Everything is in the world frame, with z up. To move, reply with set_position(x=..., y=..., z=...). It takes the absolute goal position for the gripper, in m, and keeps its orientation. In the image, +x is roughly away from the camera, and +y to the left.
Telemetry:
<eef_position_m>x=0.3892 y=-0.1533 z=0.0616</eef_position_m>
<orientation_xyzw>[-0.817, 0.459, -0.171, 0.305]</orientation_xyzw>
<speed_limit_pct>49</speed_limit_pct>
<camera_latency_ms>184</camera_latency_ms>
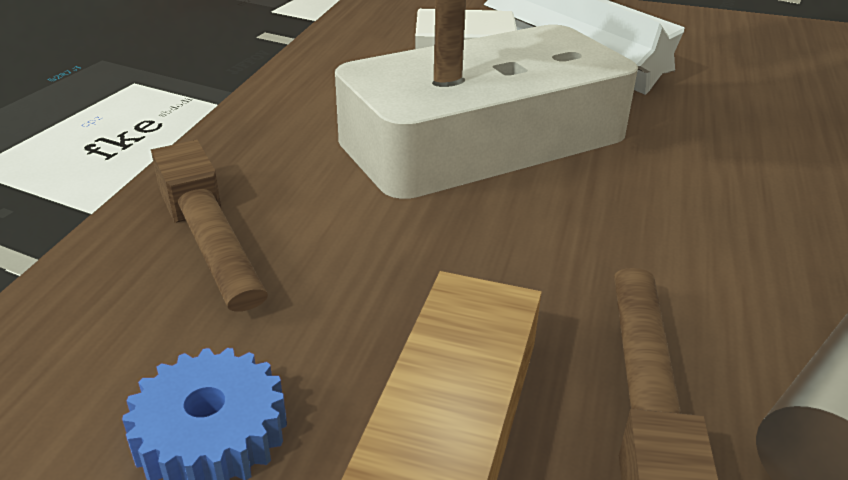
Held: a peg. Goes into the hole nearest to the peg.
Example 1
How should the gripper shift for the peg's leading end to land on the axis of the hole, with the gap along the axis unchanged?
set_position(x=0.3897, y=-0.1536, z=0.0616)
